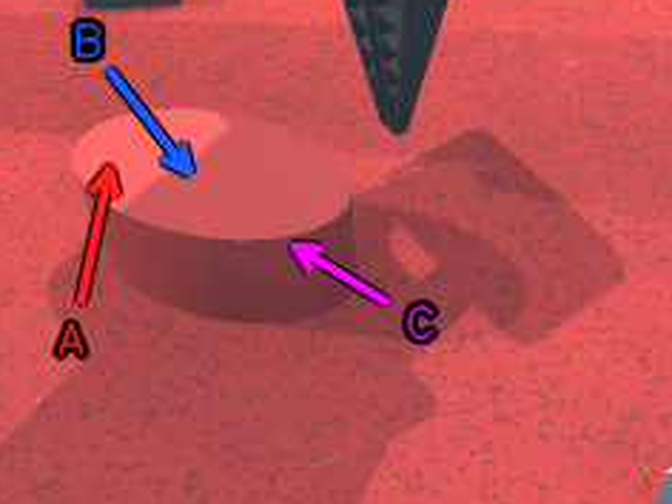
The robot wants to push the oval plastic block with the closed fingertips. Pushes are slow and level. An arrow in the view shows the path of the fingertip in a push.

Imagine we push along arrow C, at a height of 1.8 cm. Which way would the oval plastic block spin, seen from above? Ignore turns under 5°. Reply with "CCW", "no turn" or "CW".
no turn
